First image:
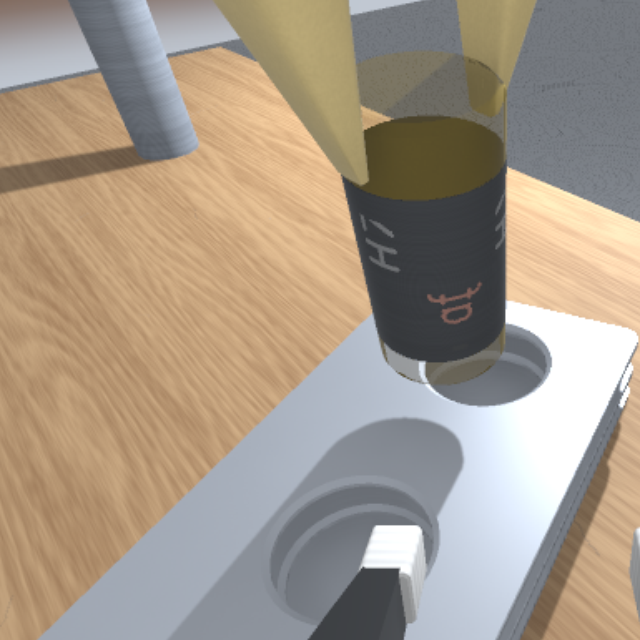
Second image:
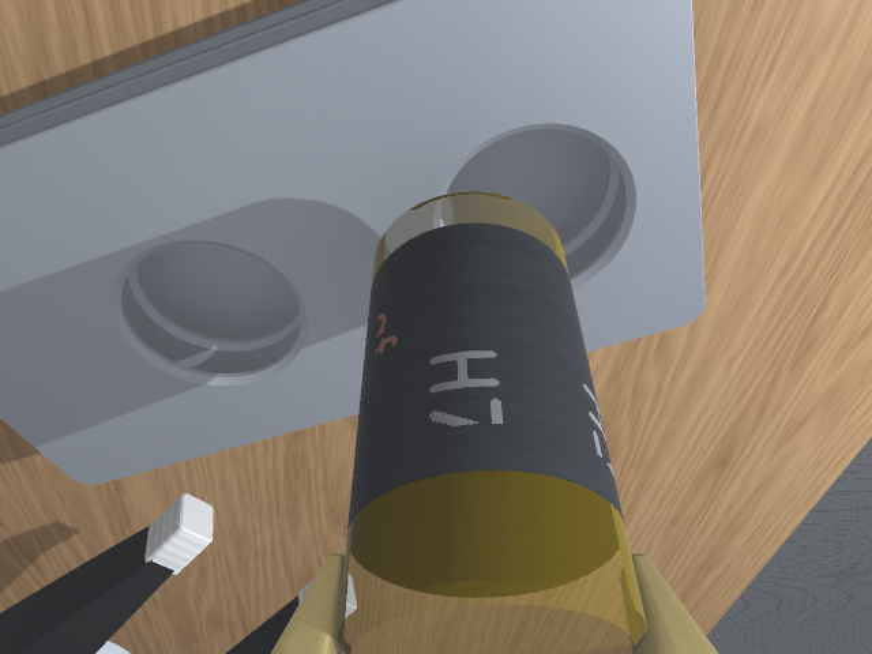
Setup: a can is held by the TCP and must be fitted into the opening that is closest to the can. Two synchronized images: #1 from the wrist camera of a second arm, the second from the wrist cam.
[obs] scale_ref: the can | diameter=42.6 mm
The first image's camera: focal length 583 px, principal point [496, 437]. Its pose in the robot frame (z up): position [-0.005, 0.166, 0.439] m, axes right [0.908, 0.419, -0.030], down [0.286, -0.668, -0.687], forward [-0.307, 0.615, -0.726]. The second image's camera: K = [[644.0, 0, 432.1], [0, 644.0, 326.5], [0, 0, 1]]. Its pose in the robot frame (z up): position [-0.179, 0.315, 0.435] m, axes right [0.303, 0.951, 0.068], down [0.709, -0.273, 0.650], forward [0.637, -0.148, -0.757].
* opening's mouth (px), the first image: [485, 360]
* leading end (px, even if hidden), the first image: [443, 343]
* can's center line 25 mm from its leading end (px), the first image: [437, 284]
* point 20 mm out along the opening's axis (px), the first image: [482, 317]
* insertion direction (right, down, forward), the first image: [0.03, 0.69, 0.73]
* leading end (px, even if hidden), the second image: [468, 266]
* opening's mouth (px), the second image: [534, 221]
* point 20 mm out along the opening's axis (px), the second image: [550, 267]
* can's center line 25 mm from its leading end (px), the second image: [473, 347]
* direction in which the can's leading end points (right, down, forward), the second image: [0.00, -0.72, 0.70]
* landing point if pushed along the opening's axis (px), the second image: [459, 221]
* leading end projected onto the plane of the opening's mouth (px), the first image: [448, 384]

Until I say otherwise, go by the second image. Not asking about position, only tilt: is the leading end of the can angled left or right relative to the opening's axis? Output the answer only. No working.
right

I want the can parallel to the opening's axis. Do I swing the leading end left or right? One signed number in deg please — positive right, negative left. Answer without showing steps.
-5

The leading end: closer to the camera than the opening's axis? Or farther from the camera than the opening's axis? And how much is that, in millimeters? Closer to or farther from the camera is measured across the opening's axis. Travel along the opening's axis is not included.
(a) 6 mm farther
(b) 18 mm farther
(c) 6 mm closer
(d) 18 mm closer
c

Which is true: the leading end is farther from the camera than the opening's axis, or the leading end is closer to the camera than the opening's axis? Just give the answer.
closer

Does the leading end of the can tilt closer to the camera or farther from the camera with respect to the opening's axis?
closer

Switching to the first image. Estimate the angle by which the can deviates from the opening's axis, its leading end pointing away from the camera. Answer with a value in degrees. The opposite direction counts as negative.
7

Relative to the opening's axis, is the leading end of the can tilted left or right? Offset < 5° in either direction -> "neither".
neither
